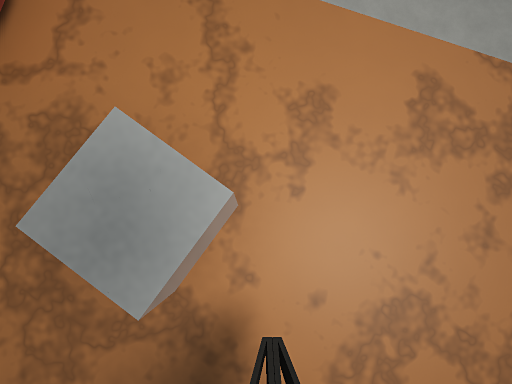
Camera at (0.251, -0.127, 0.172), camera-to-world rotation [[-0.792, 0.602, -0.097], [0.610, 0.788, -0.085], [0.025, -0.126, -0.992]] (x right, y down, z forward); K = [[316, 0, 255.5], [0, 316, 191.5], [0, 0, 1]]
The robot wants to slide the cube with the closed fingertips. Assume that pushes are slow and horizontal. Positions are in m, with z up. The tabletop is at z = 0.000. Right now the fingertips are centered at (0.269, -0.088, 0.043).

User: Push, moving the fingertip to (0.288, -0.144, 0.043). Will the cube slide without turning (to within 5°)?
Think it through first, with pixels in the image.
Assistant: The push goes from (271, 343) to (147, 255).
In the image, it goes mostly left.
The center of mass is at (149, 213). Projected to the push's height, it's at (138, 211).
The push's line passes below the center of mass.
Pushing left, below the center of mass, turns it clockwise.
Answer: No.
